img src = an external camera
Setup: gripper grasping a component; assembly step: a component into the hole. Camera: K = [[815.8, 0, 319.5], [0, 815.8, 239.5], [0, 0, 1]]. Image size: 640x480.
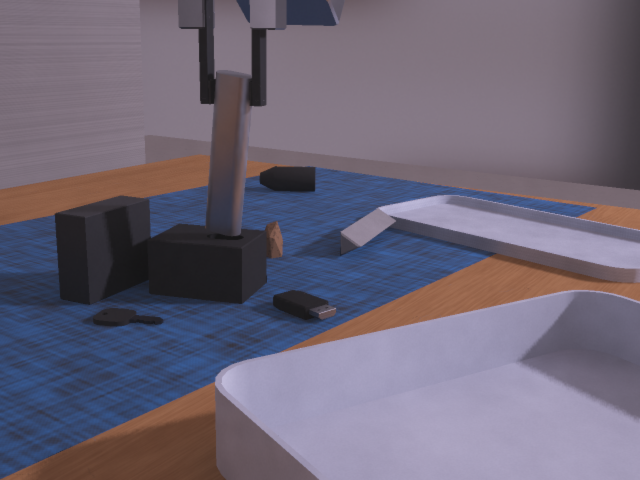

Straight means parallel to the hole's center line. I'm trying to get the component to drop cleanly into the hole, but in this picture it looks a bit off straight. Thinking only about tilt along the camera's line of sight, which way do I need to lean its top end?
Away from the camera
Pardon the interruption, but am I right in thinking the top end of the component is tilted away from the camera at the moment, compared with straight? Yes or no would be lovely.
No
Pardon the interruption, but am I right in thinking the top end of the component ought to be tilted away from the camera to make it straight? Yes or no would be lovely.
Yes
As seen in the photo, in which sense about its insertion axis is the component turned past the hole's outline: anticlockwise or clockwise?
clockwise
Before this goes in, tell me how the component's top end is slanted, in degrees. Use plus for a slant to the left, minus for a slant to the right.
-5°
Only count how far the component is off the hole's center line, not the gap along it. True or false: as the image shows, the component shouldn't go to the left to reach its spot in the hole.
True
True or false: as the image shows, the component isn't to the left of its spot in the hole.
False
